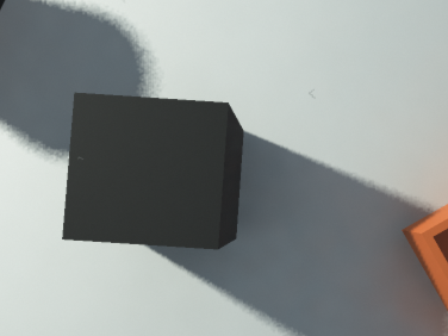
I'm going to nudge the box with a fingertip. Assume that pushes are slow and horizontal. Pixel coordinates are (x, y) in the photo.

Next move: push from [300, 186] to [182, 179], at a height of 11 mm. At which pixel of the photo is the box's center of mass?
[167, 176]

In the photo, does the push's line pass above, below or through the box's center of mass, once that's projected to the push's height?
Through it

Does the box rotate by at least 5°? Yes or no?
No
